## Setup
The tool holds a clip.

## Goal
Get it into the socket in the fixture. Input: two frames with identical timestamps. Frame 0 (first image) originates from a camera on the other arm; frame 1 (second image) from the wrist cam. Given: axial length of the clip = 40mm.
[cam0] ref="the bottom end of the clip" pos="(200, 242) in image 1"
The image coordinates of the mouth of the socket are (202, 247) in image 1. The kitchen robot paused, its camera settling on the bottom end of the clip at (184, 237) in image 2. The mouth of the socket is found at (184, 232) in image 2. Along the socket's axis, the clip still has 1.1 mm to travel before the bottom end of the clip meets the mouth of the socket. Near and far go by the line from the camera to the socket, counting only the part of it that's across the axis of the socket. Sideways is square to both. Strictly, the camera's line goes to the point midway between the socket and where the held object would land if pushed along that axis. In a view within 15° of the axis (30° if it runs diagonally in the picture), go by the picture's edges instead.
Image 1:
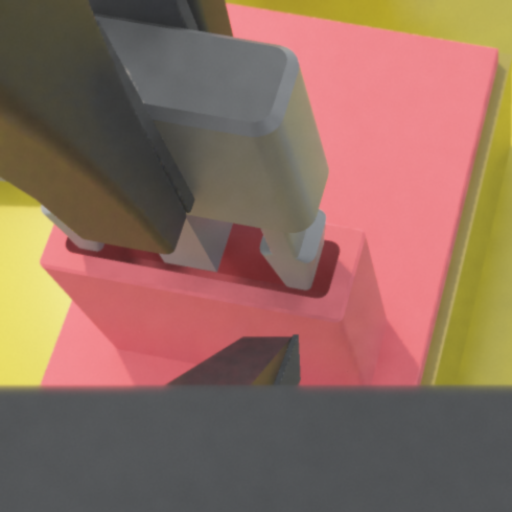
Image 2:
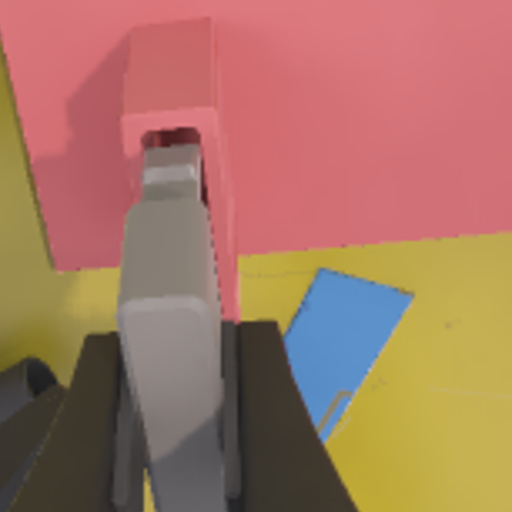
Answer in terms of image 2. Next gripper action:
It's lined up and straight, so push it straight in.
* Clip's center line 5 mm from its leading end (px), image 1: (190, 224)
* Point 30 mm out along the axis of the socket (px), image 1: (129, 119)
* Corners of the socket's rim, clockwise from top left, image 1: (83, 195), (342, 242), (326, 300), (61, 251)
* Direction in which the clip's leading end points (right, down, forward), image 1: [0.00, 0.35, 0.94]
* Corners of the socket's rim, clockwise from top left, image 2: (139, 131), (199, 125), (223, 321), (170, 325)
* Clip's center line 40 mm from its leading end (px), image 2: (180, 427)
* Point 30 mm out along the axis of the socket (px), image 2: (181, 365)
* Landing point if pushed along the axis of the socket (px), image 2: (184, 232)
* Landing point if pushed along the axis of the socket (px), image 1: (202, 246)
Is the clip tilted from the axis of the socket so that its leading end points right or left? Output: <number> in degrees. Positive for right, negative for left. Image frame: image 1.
0
